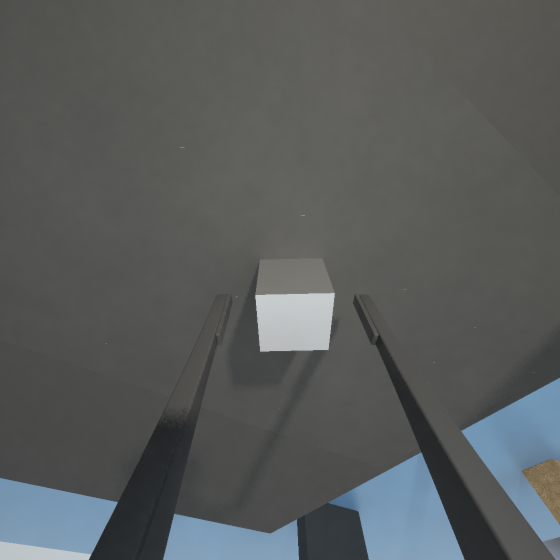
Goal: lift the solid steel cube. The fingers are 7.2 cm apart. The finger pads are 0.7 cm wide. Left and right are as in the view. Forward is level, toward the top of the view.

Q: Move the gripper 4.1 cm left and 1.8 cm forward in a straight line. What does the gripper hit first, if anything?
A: The solid steel cube
